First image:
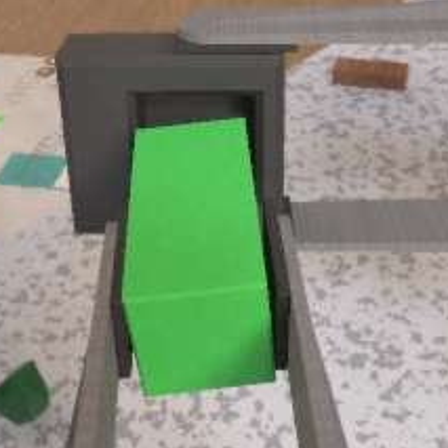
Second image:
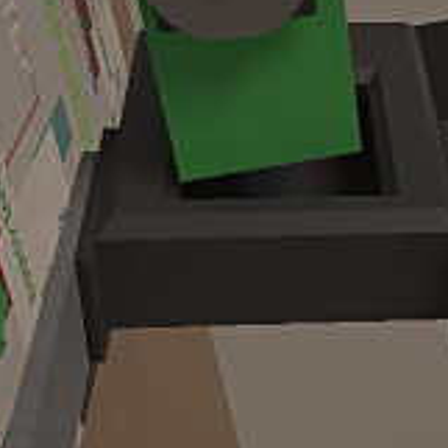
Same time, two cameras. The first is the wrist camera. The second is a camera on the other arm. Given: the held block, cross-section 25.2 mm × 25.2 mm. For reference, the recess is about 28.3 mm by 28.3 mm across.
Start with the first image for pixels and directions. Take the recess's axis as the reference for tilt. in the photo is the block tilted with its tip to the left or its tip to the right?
left
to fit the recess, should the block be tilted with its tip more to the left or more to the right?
right
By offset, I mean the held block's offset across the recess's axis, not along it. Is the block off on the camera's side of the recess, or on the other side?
the other side
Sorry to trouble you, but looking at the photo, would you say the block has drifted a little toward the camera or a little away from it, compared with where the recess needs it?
away
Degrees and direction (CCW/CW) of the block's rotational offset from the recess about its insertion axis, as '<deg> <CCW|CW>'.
5 CCW
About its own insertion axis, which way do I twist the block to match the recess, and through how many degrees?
Clockwise, through 5 degrees.
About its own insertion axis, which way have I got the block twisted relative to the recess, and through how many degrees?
Counterclockwise, through 5 degrees.
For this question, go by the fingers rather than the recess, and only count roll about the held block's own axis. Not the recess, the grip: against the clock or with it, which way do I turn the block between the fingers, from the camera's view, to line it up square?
with
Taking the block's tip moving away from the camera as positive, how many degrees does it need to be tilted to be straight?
6°
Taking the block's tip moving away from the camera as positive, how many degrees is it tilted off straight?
-6°
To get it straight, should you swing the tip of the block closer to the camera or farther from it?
farther
